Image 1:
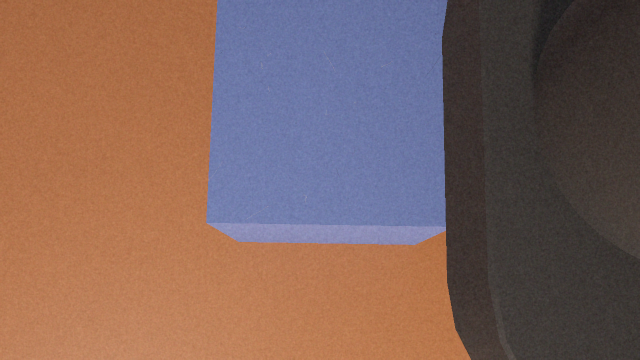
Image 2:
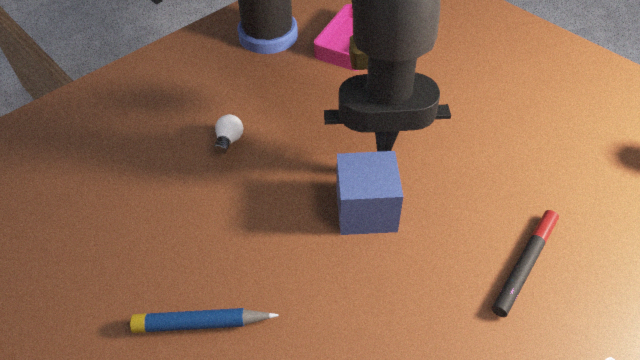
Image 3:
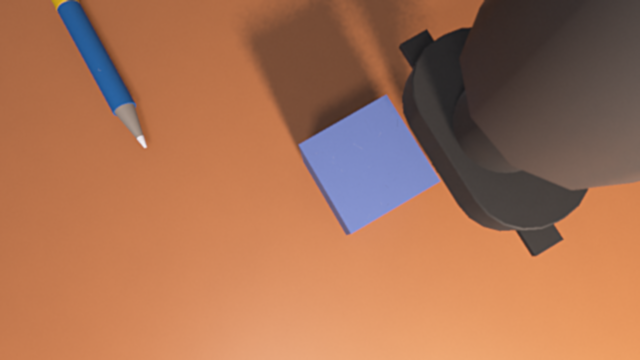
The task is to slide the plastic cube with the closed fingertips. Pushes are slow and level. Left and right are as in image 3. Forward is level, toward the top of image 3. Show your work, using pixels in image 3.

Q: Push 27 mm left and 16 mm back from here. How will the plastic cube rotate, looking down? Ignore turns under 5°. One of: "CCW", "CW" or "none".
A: Center of mass: [364, 170]
Path: [437, 166] to [400, 188]
Looking along the push, its line passes 22 mm left of the center of mass.
Pushing on the left turns it clockwise.
Answer: CW
